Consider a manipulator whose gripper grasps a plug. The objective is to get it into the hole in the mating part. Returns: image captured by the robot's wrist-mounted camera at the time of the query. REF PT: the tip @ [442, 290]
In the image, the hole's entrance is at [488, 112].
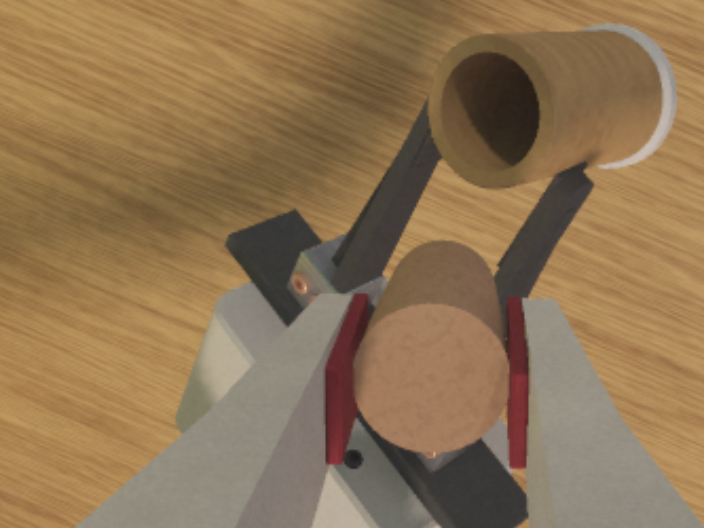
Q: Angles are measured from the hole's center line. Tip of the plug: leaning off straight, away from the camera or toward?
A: Away
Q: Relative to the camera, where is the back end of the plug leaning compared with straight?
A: Toward the camera
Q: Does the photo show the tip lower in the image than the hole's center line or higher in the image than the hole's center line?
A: lower
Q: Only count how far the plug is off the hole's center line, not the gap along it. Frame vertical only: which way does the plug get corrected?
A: Toward the top
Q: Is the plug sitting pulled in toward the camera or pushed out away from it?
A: Pushed out away from the camera, 12.6 mm.
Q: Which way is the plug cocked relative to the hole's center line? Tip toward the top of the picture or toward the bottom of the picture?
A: up
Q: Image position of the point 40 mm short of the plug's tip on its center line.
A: [432, 366]
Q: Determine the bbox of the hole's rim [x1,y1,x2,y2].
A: [440, 51, 539, 171]
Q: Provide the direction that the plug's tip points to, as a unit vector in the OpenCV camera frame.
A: [0.00, -0.21, 0.98]
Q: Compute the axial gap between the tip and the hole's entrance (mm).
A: 11.4 mm
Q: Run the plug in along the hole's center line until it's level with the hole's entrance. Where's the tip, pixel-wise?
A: [476, 278]
